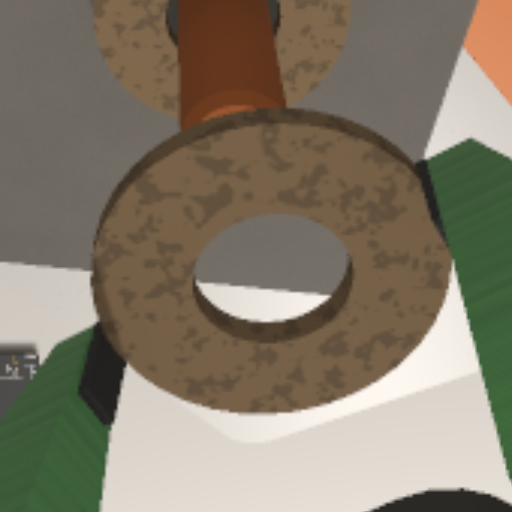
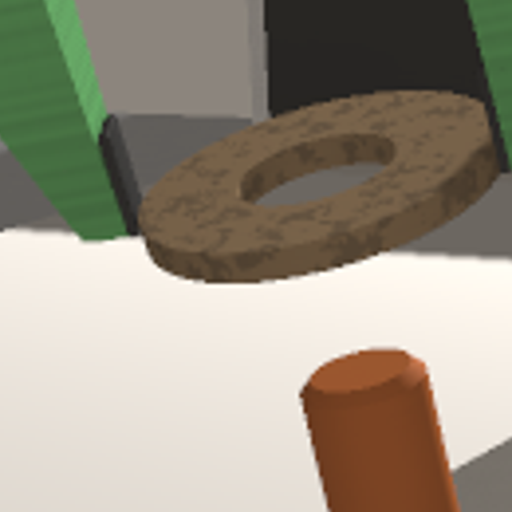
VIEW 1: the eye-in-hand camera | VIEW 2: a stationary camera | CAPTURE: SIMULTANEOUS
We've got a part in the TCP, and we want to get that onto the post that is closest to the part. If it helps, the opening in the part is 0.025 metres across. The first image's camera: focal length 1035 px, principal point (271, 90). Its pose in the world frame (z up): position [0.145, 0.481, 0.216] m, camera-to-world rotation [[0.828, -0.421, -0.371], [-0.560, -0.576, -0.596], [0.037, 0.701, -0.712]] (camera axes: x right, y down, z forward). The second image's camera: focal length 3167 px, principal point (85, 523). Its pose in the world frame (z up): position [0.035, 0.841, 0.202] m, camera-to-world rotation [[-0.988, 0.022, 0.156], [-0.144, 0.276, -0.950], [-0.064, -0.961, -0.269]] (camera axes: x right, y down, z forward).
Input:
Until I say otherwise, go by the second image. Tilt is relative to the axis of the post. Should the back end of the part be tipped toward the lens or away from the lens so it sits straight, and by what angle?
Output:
Away from the lens, 3°

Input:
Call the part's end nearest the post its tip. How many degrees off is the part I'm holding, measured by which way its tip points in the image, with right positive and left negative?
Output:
2°

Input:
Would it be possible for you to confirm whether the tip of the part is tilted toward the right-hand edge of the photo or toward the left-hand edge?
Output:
It is tilted toward the right-hand edge.

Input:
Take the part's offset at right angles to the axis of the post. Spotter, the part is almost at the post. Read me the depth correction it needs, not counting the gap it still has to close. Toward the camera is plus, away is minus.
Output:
+6.4 mm

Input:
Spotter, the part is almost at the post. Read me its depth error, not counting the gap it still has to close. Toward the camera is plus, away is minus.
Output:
-6.4 mm
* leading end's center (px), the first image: (270, 260)
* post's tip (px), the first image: (236, 143)
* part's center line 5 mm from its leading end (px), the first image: (273, 280)
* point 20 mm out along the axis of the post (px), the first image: (244, 213)
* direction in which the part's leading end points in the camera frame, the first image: [-0.08, -0.47, 0.88]
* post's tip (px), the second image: (360, 369)
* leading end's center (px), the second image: (324, 199)
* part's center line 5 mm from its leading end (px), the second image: (316, 169)
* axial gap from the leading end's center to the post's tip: 2.57 cm
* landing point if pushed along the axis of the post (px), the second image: (361, 354)
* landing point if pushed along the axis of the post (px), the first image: (258, 165)
